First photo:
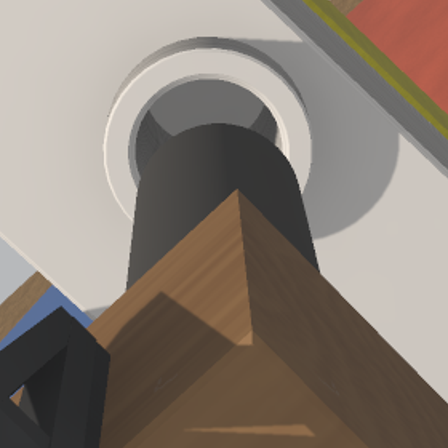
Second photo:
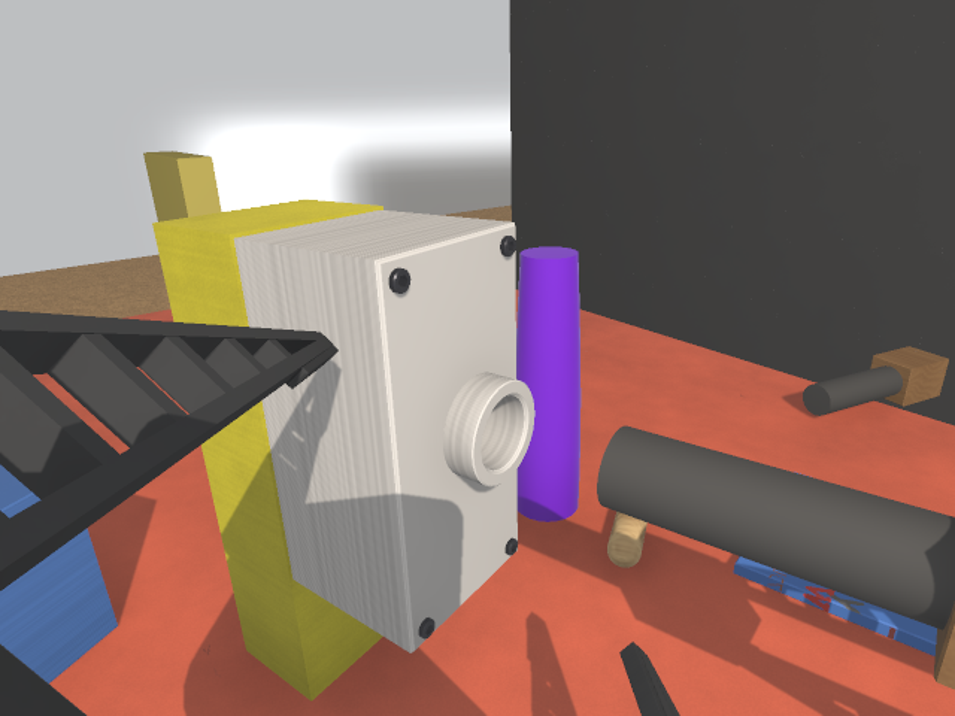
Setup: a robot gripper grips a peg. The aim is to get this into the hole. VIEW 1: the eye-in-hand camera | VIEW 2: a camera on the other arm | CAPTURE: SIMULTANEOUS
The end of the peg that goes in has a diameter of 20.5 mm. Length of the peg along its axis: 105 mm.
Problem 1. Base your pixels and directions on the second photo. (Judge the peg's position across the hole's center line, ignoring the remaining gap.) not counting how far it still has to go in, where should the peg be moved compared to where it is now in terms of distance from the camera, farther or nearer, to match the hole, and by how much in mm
nearer, 1.1 mm

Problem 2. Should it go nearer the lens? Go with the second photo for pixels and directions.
Yes

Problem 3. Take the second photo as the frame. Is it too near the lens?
No

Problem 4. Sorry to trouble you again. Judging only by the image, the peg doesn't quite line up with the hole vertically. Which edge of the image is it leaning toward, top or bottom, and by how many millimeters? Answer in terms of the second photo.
Top, 0.7 mm

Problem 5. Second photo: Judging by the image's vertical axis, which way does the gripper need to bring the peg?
Down
